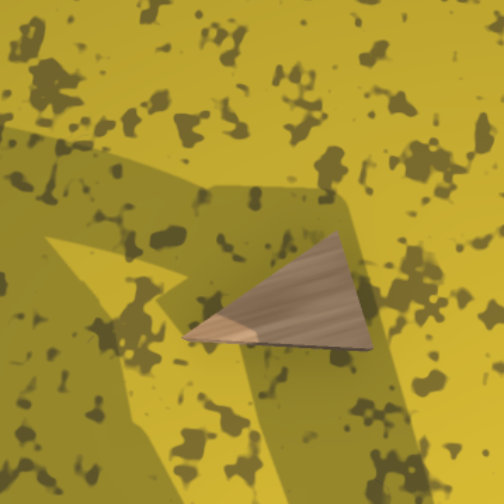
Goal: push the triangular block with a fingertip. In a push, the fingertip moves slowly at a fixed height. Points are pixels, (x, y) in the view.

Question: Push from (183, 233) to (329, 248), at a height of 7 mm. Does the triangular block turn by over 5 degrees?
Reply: Yes.
